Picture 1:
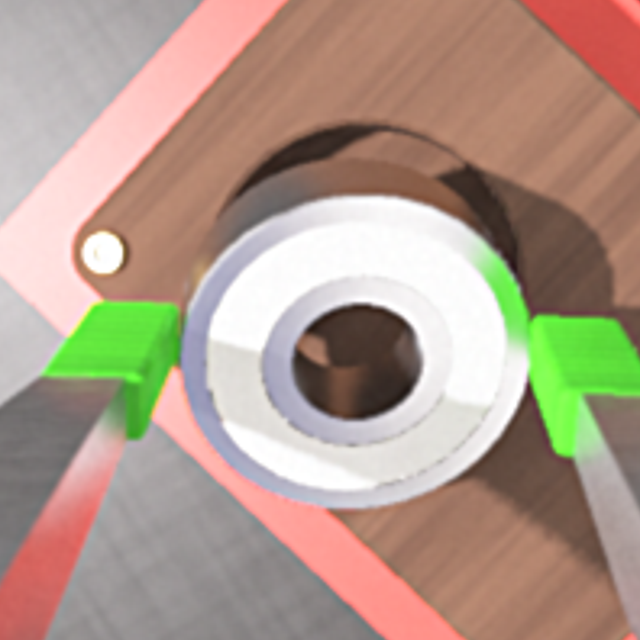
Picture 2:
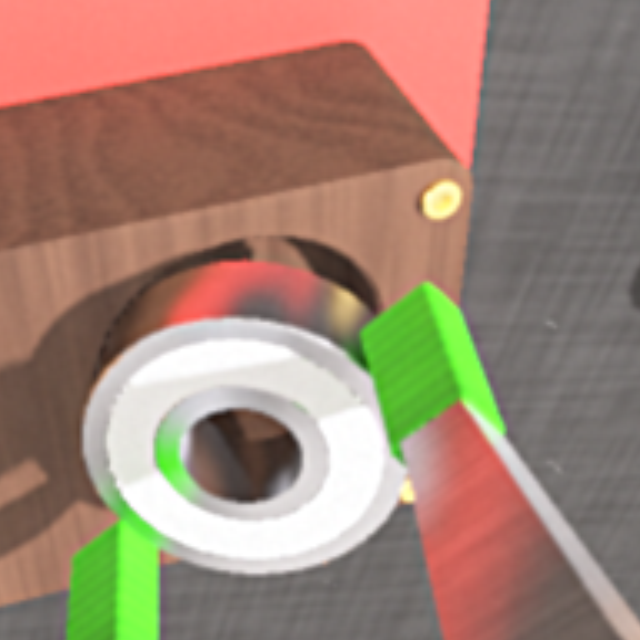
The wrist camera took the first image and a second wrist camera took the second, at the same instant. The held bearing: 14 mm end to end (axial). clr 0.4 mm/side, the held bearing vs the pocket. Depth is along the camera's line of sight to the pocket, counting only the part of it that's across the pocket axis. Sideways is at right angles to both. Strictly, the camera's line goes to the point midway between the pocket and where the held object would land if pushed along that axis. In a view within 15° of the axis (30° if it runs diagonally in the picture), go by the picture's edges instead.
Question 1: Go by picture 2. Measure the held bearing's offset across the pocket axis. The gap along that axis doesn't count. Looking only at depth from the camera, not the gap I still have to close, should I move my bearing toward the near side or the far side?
Toward the far side.
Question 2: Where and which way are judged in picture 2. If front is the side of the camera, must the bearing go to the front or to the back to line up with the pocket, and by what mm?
To the back, 4.0 mm.
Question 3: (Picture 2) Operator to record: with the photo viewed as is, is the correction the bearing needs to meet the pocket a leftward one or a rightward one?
Rightward
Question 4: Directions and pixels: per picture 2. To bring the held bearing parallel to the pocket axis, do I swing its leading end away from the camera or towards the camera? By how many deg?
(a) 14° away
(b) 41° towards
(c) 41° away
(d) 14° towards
d
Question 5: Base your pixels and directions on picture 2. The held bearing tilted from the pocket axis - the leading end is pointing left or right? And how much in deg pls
Right, 19°
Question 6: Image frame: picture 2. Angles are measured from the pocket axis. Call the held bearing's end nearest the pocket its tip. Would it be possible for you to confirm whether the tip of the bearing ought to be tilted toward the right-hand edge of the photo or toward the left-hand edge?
It ought to be tilted toward the left-hand edge.
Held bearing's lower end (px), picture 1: [347, 313]
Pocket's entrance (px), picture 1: [363, 279]
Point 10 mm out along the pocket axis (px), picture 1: [356, 283]
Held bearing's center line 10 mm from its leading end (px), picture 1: [355, 348]
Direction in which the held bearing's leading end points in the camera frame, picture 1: [-0.13, -0.42, 0.90]
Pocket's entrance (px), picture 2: [242, 361]
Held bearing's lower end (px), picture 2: [251, 393]
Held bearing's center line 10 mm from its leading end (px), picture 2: [244, 438]
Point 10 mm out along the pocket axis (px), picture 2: [263, 406]
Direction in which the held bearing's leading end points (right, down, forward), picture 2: [0.14, -0.59, 0.80]
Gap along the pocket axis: 10.6 mm
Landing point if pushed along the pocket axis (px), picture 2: [229, 345]
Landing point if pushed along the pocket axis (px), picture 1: [355, 307]
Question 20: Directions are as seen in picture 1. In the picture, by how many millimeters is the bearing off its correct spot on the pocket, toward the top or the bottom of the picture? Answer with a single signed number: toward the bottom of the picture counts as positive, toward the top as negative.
+3.9 mm
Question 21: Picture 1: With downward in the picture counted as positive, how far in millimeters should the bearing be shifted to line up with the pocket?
-3.9 mm
